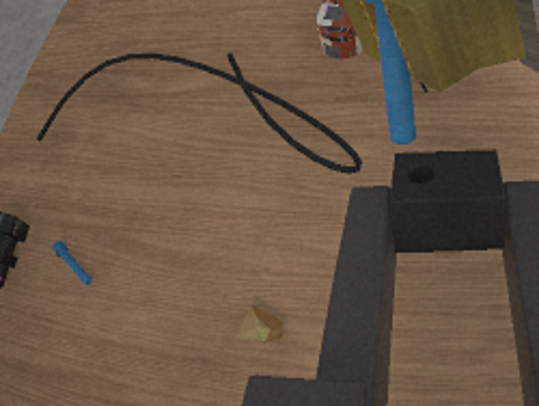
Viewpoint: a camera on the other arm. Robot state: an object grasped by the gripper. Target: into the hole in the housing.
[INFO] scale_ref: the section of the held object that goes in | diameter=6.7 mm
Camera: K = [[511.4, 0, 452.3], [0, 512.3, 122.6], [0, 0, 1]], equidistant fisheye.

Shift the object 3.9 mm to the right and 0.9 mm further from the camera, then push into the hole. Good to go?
No. Swing the object's back end 2 degrees nearer to the camera, pivoting on its tip. Then make that move, and push it straight in.

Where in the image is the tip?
(403, 139)

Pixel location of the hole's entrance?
(421, 173)

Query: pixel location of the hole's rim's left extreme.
(406, 174)

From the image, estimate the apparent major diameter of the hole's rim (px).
29

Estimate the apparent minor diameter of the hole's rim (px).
16

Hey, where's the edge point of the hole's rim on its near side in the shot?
(422, 182)

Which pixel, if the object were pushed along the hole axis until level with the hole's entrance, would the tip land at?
(406, 176)
